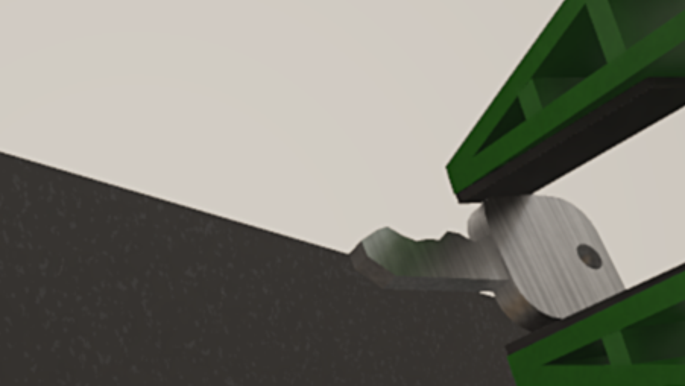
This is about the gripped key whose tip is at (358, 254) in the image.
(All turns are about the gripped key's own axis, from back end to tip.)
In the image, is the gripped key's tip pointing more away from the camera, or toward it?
toward
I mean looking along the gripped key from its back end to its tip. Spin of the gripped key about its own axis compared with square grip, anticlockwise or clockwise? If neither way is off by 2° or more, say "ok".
clockwise
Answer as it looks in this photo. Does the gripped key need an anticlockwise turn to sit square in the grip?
no
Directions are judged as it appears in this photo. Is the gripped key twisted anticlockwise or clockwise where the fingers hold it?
anticlockwise
